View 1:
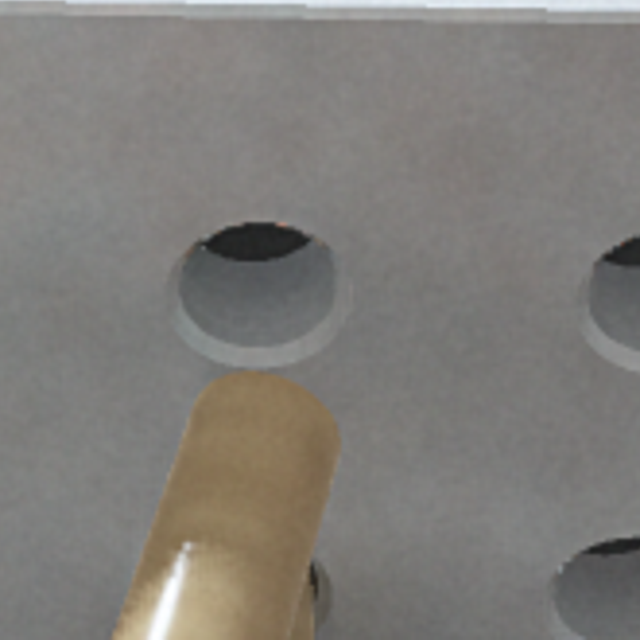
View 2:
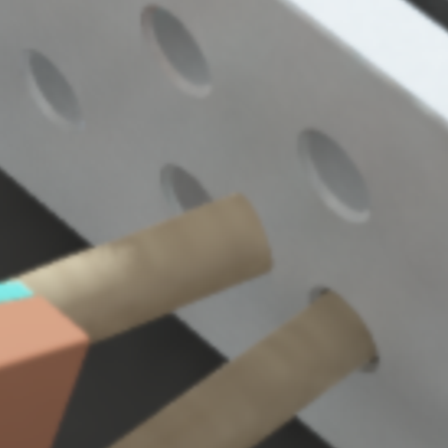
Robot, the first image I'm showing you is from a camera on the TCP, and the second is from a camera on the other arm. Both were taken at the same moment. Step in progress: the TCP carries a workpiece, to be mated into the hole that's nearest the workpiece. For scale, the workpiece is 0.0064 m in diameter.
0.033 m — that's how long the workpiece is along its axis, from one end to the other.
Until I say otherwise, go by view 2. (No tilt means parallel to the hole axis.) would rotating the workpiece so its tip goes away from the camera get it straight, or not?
yes
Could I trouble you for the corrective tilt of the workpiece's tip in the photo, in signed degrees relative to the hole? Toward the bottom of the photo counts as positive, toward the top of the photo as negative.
-13°
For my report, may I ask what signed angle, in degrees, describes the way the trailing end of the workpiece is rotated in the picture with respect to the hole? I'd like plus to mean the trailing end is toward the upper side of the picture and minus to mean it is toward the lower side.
+13°
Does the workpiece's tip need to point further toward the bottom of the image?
No
